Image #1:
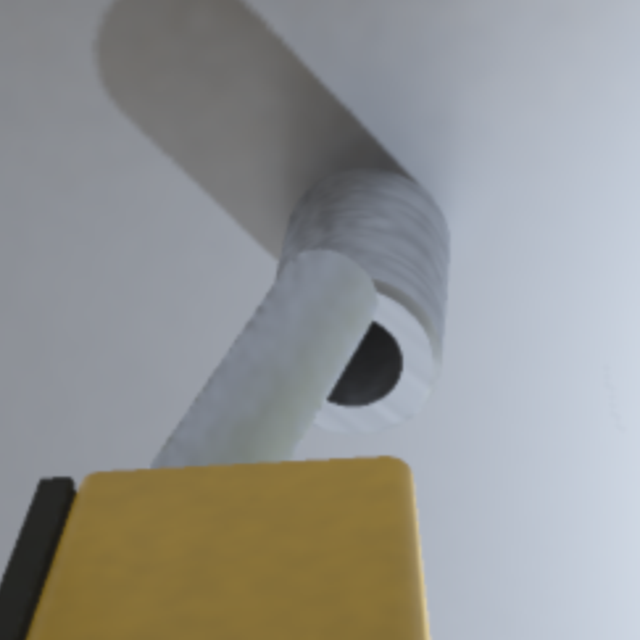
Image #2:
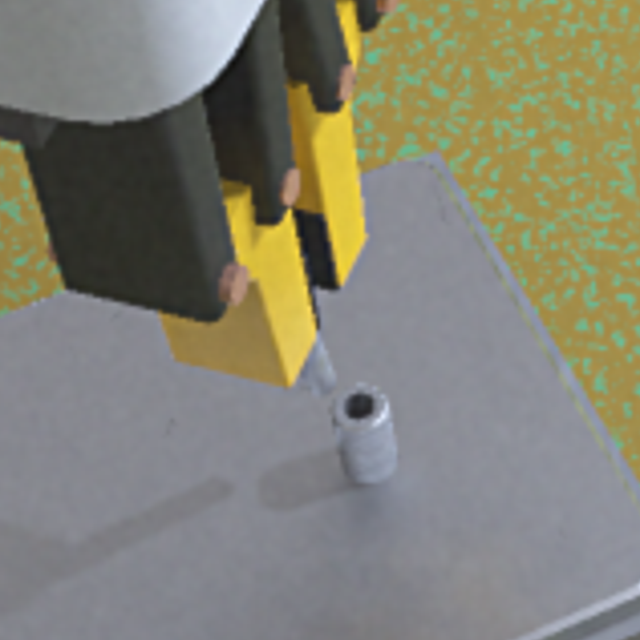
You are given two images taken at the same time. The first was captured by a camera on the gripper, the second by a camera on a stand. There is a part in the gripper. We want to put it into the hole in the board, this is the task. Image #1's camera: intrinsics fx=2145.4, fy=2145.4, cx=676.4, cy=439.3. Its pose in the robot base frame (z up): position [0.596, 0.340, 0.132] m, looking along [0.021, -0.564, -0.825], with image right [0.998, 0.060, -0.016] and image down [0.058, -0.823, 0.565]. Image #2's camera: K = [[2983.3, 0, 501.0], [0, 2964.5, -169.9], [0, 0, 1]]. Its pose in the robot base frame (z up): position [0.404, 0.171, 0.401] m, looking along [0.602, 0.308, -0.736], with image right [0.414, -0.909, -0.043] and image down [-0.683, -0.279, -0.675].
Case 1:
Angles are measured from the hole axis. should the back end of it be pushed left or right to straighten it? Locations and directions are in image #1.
right
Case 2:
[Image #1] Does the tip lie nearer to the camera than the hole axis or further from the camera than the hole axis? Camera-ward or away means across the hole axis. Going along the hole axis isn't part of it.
nearer
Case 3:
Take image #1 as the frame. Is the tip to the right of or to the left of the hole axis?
left
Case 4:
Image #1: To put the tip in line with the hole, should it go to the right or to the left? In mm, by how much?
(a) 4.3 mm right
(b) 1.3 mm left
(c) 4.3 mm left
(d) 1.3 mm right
d
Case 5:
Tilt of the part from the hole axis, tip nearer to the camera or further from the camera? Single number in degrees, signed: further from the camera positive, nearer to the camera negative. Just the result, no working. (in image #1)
-7
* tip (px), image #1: [328, 294]
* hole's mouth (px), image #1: [350, 361]
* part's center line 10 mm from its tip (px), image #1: [244, 428]
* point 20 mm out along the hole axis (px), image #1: [310, 629]
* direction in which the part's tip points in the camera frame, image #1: [0.17, -0.54, 0.82]
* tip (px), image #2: [321, 382]
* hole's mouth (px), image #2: [359, 406]
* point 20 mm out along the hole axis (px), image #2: [340, 312]
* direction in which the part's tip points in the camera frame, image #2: [0.11, 0.56, 0.82]
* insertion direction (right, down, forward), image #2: [0.09, 0.74, 0.66]
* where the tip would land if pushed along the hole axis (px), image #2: [324, 398]
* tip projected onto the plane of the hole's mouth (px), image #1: [335, 256]
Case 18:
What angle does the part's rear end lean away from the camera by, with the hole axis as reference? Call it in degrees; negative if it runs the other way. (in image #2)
-13
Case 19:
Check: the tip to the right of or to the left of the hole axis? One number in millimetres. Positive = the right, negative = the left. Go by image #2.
-4.3
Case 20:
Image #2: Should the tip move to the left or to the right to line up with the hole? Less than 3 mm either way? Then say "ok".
right
